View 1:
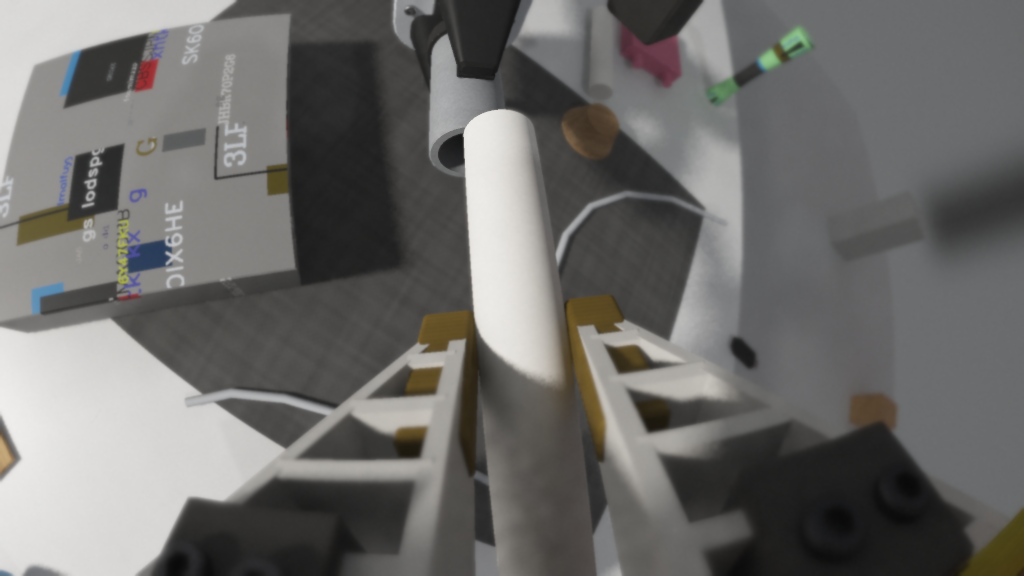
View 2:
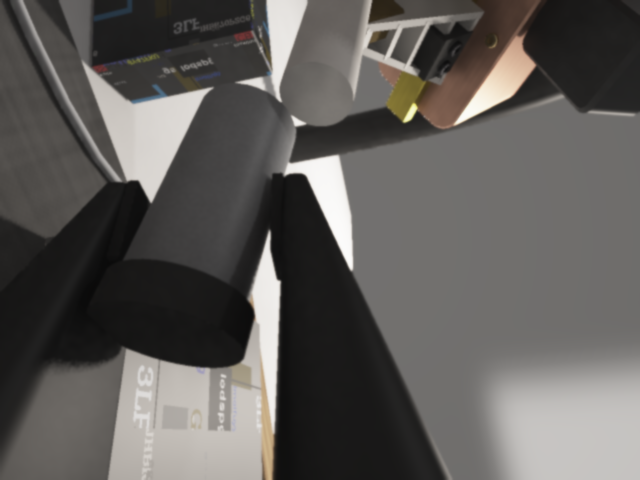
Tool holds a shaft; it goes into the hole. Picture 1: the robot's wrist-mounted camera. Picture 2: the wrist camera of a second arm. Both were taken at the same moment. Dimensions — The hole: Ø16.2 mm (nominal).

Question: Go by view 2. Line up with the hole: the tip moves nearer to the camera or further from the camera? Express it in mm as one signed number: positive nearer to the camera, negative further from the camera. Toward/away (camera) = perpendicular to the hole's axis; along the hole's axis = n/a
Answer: -8.5

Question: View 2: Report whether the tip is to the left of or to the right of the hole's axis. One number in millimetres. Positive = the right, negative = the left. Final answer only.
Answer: 11.6

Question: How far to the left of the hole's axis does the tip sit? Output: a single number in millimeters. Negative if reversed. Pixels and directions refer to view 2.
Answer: -11.6

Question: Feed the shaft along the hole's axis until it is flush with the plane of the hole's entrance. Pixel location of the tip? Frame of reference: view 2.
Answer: (311, 113)

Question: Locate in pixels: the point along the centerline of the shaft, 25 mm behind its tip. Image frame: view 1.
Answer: (510, 231)

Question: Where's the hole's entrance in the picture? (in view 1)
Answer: (470, 153)

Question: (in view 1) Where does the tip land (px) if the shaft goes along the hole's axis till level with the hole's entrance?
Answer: (497, 117)

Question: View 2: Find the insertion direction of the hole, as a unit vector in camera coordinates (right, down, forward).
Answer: [-0.16, 0.81, -0.57]

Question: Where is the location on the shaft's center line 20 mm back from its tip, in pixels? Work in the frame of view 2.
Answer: (329, 42)

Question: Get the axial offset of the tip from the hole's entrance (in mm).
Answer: 5.7

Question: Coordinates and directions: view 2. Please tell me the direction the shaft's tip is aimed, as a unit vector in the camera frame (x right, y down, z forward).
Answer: [-0.16, 0.81, -0.57]

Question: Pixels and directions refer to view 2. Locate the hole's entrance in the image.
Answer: (248, 124)

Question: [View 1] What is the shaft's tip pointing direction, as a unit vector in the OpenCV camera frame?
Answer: [-0.10, -0.92, 0.37]

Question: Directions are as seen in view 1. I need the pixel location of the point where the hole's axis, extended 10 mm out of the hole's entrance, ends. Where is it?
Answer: (471, 185)

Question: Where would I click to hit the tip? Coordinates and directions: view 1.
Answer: (499, 134)

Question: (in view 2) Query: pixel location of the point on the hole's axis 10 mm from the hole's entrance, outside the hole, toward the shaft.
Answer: (259, 94)

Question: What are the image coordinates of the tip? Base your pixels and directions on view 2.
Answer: (316, 96)
